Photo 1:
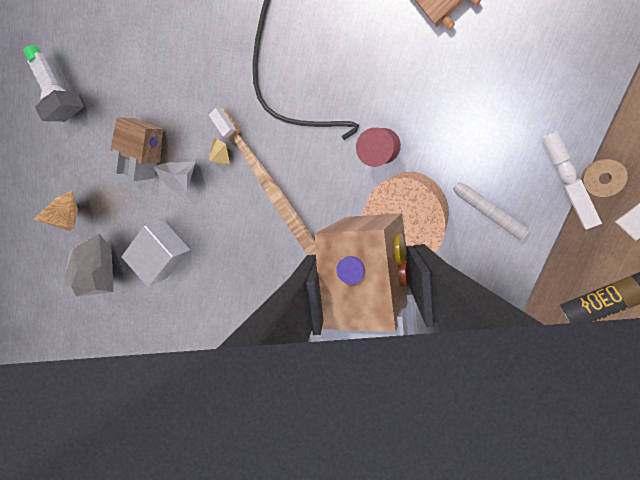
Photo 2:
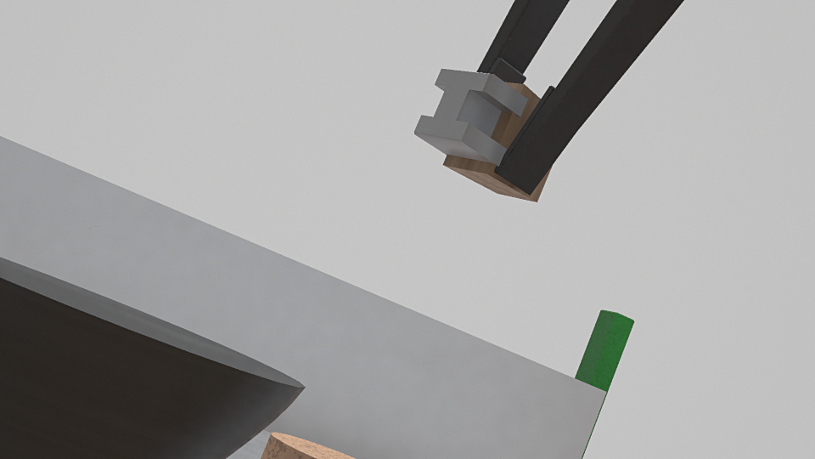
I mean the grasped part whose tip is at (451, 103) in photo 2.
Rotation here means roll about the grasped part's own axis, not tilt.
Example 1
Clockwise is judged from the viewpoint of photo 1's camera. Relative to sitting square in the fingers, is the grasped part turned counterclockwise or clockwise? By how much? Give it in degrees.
clockwise, 16°
